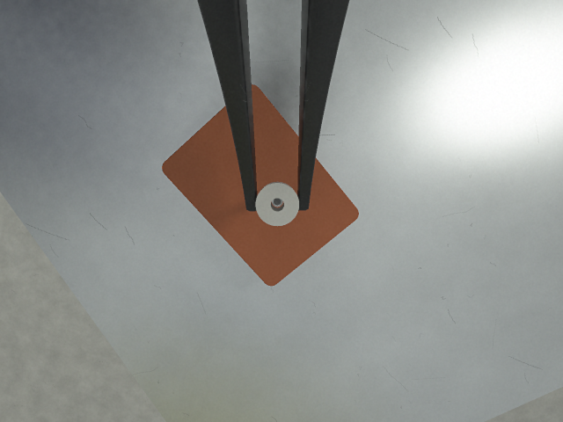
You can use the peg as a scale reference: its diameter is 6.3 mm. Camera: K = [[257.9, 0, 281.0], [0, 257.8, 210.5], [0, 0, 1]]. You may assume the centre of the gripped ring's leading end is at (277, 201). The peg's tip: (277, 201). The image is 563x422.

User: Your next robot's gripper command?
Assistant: It's lined up and straight, so guide it straight on.

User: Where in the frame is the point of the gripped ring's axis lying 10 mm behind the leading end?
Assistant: (277, 204)

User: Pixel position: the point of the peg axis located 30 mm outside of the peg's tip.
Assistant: (277, 209)

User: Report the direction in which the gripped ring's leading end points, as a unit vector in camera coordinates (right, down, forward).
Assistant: [-0.01, -0.16, 0.99]

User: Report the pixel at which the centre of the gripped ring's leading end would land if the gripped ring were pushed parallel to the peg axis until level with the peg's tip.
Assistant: (277, 201)
